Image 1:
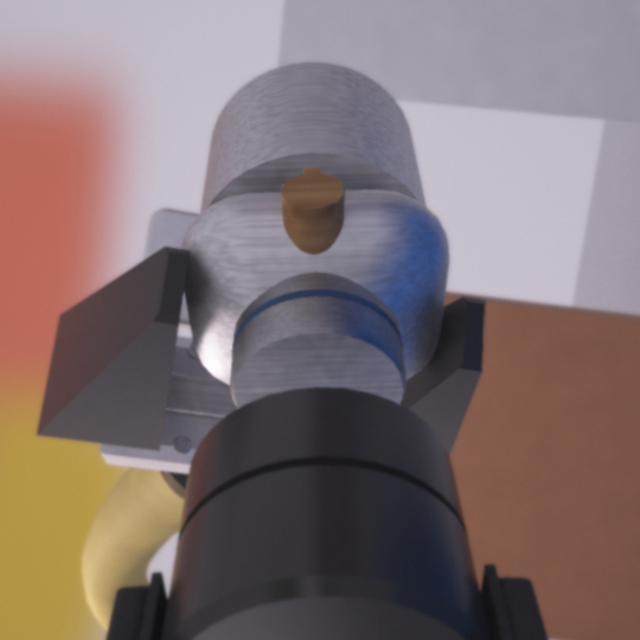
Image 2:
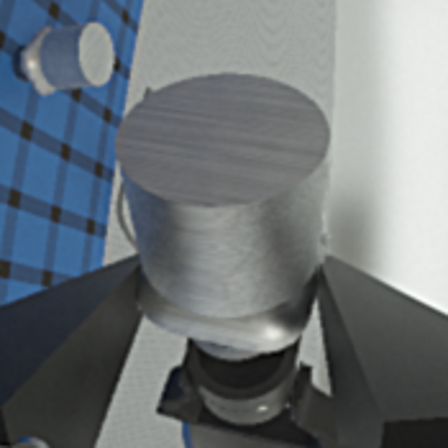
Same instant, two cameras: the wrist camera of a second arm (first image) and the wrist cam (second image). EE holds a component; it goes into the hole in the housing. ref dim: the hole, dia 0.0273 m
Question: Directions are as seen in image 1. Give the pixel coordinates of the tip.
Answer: (318, 394)
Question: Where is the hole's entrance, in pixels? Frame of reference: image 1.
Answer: (320, 490)
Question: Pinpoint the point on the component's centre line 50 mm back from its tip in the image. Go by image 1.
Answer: (312, 205)
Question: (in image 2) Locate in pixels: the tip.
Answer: (235, 320)
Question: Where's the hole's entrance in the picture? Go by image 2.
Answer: (240, 347)
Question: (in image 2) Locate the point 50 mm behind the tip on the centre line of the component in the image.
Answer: (226, 191)
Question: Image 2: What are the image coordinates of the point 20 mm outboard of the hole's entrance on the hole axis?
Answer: (235, 320)
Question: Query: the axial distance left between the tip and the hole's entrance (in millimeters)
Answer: 19.9 mm
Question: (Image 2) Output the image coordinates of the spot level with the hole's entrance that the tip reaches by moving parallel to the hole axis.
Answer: (240, 347)
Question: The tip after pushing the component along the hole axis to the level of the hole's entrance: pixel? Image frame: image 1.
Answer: (321, 489)
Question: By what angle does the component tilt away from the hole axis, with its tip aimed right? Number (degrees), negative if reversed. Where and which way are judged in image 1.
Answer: 0
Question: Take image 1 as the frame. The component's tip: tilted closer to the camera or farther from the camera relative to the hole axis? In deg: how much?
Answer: Farther, 9°
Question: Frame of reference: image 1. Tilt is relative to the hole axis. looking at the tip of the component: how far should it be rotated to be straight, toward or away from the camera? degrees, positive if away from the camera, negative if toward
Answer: -9°
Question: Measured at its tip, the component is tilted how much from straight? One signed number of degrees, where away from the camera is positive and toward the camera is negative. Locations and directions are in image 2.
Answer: -8°
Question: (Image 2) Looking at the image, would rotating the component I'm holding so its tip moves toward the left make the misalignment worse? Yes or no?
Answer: Yes
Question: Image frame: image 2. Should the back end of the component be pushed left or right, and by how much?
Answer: Left, 4°
